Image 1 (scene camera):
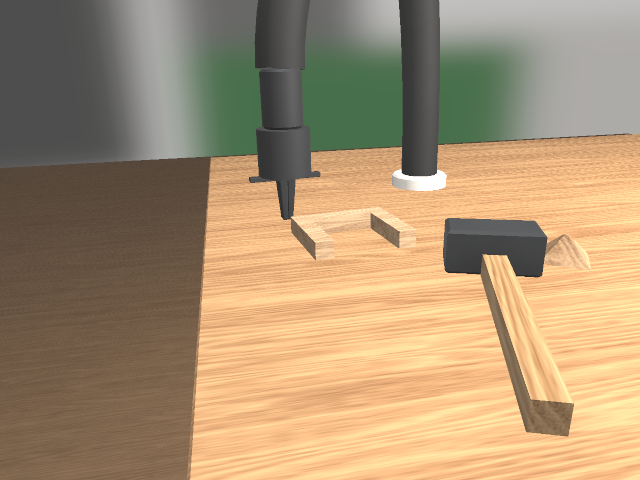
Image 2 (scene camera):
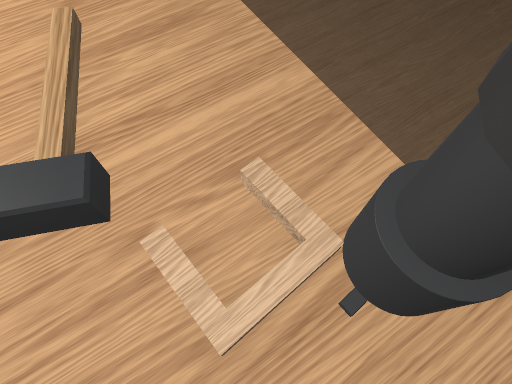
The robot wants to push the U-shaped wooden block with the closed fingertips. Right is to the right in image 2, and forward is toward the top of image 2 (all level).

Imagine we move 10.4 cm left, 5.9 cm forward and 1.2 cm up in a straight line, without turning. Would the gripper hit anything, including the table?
Yes
